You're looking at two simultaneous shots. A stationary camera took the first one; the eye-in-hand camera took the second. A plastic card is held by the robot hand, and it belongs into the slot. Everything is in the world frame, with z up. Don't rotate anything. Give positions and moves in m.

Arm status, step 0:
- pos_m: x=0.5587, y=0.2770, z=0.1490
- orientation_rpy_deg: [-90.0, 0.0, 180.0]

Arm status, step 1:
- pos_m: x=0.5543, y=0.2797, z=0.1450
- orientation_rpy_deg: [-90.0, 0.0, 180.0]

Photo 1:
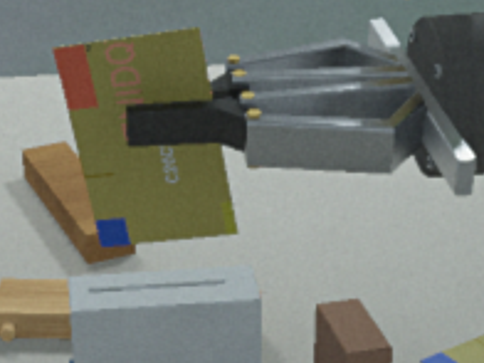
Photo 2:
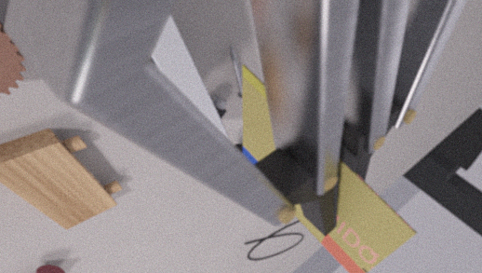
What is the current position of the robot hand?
x=0.5543, y=0.2797, z=0.1450
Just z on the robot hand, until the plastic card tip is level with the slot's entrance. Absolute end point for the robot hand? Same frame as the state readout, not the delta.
x=0.5543, y=0.2797, z=0.1154
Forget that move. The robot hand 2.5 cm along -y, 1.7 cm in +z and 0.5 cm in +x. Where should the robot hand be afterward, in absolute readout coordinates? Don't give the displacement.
x=0.5593, y=0.2547, z=0.1620
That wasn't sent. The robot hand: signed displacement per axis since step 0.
x=-0.0044, y=0.0027, z=-0.0040
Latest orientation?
[-90.0, 0.0, 180.0]
